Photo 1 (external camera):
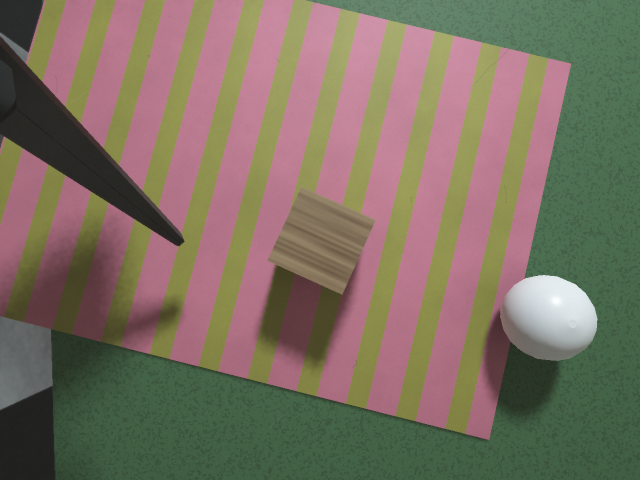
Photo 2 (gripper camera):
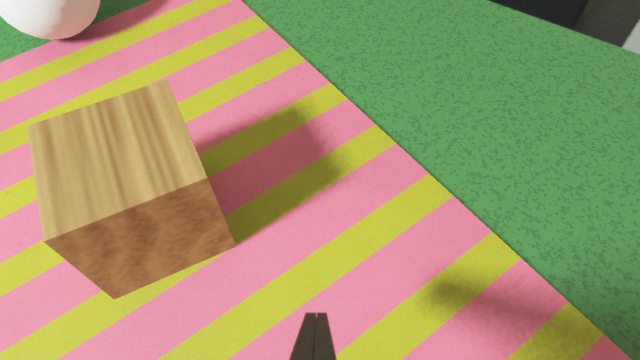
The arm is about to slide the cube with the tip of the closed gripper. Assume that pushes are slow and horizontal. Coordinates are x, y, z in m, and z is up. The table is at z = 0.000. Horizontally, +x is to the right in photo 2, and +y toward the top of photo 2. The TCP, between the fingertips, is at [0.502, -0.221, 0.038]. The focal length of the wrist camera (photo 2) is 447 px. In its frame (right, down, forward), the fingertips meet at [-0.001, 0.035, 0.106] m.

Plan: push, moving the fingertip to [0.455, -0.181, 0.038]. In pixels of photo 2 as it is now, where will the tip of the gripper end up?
[153, 187]

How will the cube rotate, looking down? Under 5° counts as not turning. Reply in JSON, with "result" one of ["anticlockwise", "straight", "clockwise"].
{"result": "straight"}
